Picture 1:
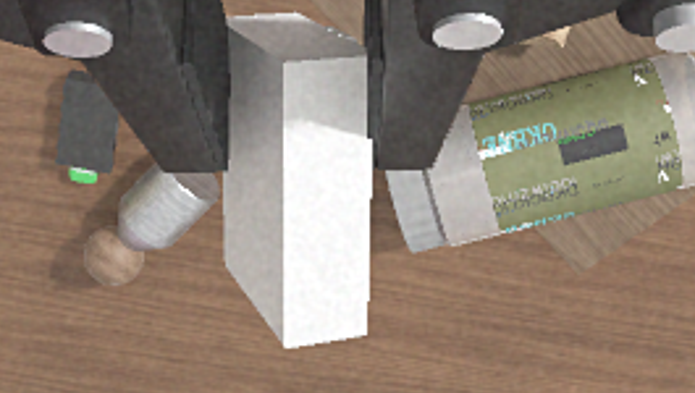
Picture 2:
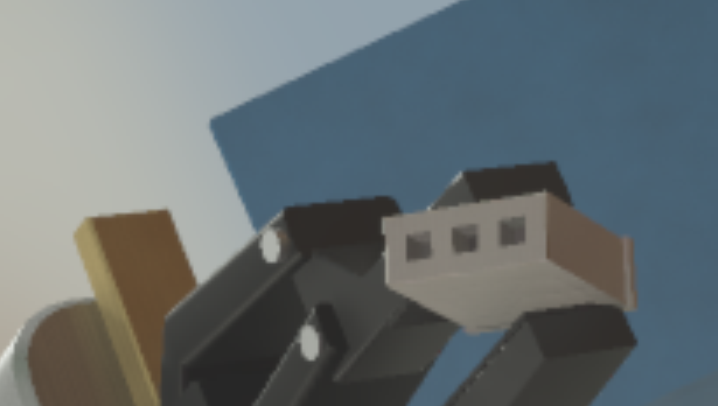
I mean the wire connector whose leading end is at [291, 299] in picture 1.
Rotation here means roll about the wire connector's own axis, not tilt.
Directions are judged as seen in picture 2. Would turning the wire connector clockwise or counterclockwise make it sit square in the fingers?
Counterclockwise
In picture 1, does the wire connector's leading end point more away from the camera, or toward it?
Away
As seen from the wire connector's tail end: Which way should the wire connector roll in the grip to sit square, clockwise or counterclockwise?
Clockwise
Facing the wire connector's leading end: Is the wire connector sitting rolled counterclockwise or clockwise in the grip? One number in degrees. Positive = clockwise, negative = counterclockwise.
21
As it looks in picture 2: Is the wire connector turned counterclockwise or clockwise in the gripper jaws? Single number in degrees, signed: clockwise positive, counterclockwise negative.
21
